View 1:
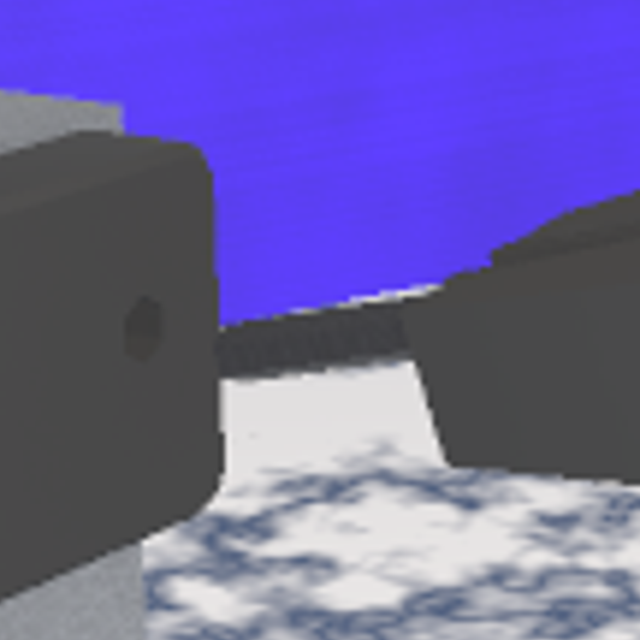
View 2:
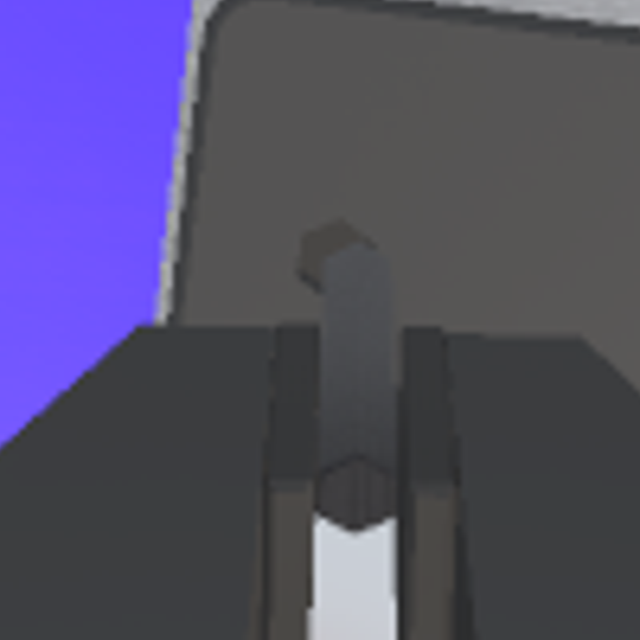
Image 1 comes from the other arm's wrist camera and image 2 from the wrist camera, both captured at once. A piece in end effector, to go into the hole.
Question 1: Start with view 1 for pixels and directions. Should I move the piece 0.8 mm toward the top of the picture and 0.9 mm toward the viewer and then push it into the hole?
Not yet. That move goes the wrong way. Swing the piece's rear end 14° toward the bottom of the picture and 4° away from the viewer, pivoting on its tip. Roll it 6° clockwise, as seen from its rear end. Move the piece 0.8 mm toward the top of the picture and 0.9 mm away from the viewer. Then slide it straight in.
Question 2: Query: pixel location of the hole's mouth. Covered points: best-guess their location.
[144, 329]
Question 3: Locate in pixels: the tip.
[229, 354]
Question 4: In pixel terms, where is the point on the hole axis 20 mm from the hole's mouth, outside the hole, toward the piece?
[337, 363]
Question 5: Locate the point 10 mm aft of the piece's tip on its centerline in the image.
[324, 340]
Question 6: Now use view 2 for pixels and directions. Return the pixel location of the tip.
[357, 274]
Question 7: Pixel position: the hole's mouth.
[335, 259]
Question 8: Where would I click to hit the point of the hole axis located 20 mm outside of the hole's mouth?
[346, 301]
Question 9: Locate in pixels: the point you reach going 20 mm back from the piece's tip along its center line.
[356, 402]
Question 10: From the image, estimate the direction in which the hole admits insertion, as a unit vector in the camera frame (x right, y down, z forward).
[-0.03, -0.08, 1.00]
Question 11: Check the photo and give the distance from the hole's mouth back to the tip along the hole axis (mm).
9.8
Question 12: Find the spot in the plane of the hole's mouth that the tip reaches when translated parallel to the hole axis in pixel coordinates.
[351, 255]
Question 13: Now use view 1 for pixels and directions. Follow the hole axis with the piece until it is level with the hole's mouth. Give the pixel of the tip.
[136, 337]
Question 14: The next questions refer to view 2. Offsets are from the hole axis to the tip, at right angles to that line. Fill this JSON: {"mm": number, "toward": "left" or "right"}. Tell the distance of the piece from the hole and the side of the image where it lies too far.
{"mm": 1.1, "toward": "right"}
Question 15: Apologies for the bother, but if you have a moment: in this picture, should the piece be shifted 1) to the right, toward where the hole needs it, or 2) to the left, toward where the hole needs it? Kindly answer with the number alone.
2
